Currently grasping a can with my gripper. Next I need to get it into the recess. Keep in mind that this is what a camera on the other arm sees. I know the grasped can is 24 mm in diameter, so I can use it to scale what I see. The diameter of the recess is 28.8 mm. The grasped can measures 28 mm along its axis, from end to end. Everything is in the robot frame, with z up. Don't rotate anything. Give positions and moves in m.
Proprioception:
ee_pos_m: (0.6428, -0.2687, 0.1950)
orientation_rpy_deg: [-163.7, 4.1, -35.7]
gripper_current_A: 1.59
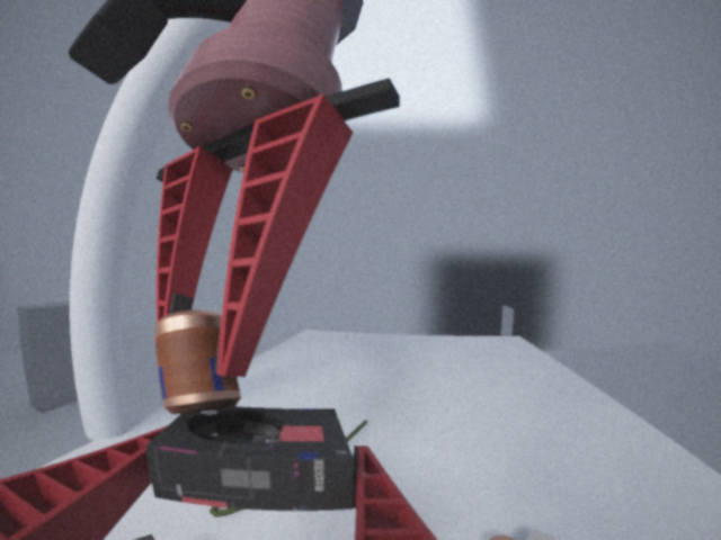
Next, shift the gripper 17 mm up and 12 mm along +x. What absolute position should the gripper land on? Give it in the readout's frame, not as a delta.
(0.6548, -0.2687, 0.2120)
